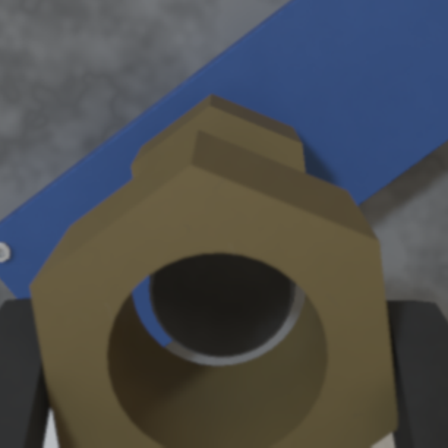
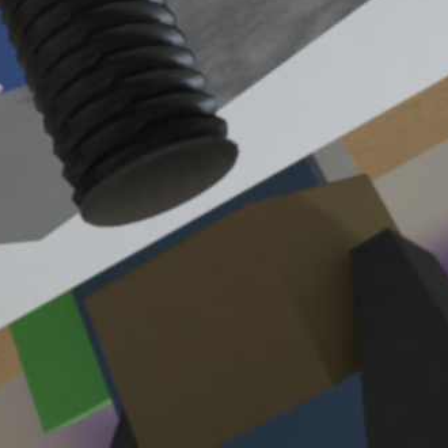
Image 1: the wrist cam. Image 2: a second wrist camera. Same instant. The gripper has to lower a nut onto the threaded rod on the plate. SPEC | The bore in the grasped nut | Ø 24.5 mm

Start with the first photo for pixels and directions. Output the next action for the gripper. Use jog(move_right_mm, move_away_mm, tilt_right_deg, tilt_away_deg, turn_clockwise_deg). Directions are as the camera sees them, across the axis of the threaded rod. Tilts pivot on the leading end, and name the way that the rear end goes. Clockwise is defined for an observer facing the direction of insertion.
jog(0.4, 5.9, 0, 0, 0)

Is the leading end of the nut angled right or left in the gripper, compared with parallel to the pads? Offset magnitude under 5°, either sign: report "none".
none
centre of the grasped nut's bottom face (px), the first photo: (219, 283)
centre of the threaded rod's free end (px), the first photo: (221, 291)
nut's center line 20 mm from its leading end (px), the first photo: (217, 356)
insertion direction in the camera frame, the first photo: [-0.02, -0.14, 0.99]
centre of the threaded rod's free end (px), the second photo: (165, 189)
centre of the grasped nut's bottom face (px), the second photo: (228, 251)
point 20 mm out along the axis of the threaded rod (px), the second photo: (226, 326)
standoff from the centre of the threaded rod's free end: 10.7 mm
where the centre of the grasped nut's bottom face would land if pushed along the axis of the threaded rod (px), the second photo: (197, 184)
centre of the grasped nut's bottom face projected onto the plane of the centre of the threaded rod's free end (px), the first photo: (219, 255)
